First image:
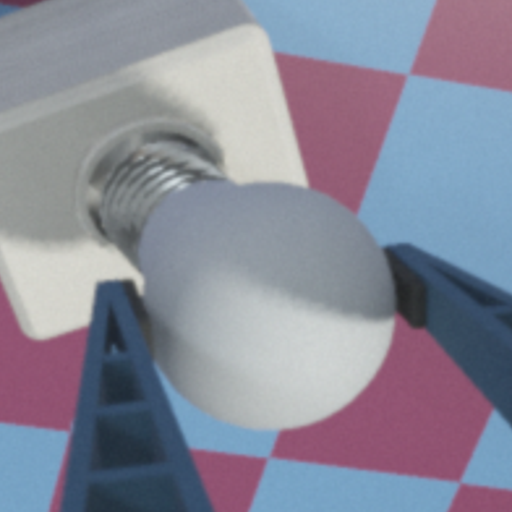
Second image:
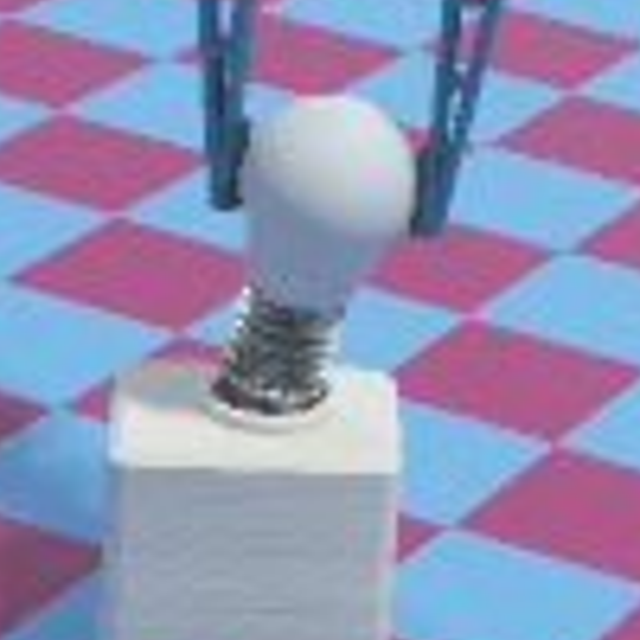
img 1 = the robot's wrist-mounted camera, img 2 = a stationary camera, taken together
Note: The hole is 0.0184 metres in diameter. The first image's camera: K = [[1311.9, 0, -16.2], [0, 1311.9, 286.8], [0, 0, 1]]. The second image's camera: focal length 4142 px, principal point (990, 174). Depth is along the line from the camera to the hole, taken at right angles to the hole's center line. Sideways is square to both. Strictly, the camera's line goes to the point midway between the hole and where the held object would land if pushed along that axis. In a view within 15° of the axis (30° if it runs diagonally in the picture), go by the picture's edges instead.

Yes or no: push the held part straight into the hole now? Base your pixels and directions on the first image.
No. Swing the held part's rear end 12 degrees to the left, pivoting on its leading end. Then slide it straight in.
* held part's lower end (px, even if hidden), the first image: (156, 198)
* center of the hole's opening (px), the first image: (154, 194)
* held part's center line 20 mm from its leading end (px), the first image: (213, 254)
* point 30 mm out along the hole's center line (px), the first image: (195, 305)
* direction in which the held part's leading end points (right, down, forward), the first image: [-0.23, -0.40, 0.89]
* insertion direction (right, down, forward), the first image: [-0.05, -0.49, 0.87]
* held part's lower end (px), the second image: (270, 379)
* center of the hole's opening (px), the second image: (269, 390)
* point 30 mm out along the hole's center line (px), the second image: (280, 216)
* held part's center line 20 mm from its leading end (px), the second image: (304, 267)
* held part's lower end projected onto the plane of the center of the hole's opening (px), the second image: (270, 389)
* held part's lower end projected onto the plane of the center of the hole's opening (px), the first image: (154, 192)

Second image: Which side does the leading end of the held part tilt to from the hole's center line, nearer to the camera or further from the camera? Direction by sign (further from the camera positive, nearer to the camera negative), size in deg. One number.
-1

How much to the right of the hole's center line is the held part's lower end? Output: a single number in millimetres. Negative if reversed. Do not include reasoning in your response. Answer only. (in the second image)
0.0
